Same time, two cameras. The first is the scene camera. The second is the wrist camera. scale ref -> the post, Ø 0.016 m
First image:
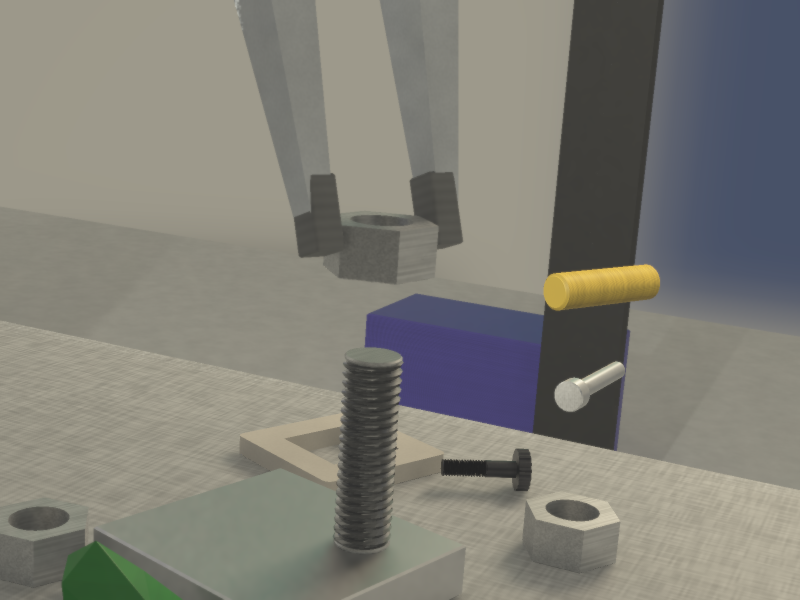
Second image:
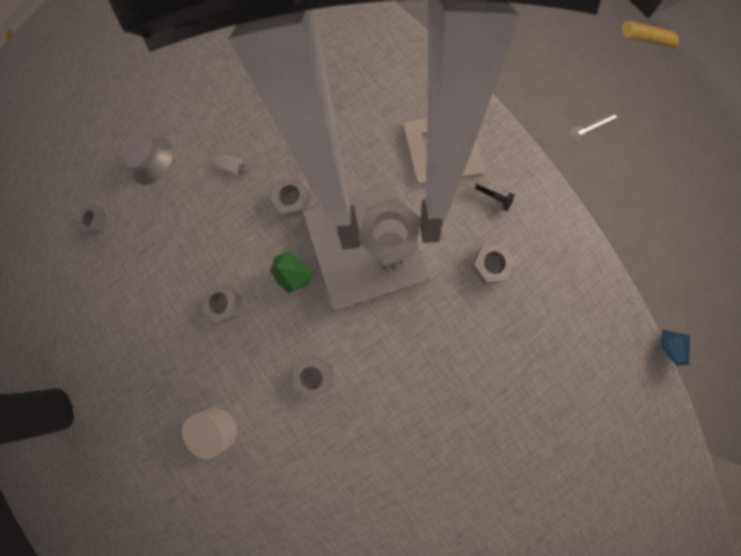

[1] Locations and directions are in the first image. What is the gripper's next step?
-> It's lined up and straight, so guide it straight on.
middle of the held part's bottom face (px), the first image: [378, 272]
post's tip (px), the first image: [373, 354]
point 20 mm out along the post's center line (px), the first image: [378, 280]
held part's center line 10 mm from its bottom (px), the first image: [380, 234]
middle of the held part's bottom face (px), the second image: [390, 235]
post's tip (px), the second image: [391, 245]
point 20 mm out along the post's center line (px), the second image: [390, 237]
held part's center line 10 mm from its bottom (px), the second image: [390, 230]
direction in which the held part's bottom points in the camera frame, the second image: [0.06, 0.11, 0.99]
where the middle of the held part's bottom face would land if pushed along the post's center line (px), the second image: [390, 245]
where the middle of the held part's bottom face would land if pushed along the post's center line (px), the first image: [373, 354]
